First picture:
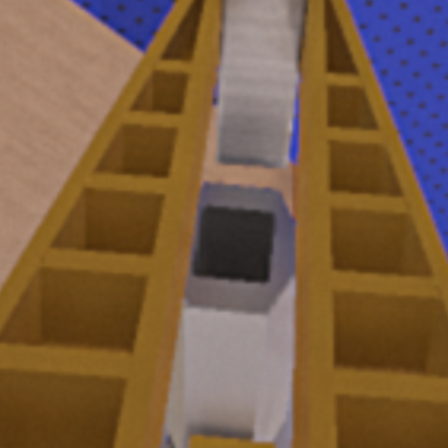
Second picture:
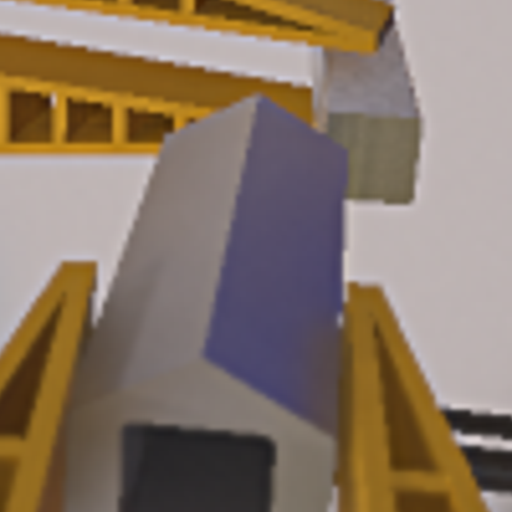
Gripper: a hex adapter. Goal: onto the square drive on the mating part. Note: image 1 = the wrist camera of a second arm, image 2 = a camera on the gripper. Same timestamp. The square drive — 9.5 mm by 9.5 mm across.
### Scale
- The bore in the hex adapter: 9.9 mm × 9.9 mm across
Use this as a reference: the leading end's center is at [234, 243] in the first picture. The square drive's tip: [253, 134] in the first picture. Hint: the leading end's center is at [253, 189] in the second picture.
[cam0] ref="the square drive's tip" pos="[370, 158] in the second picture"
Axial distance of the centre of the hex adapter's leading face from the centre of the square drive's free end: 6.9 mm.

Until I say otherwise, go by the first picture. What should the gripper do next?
Tilt the hex adapter's back end 4° away from the viewer, pivoting on its leading end. Move the hex adapter 1.3 mm to the right and 11.5 mm away from the viewer. Then slide it straight on.
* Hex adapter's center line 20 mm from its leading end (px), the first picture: [229, 323]
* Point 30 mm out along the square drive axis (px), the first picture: [243, 246]
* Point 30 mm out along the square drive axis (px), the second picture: [395, 308]
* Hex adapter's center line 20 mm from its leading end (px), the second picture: [234, 289]
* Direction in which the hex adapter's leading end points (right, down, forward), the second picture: [0.11, -0.32, 0.94]
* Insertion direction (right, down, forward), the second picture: [0.05, -0.33, 0.94]
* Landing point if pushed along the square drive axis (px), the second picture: [254, 161]
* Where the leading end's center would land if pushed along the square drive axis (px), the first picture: [236, 215]
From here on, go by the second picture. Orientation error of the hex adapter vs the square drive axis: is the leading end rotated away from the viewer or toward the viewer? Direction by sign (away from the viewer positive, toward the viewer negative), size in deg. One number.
1
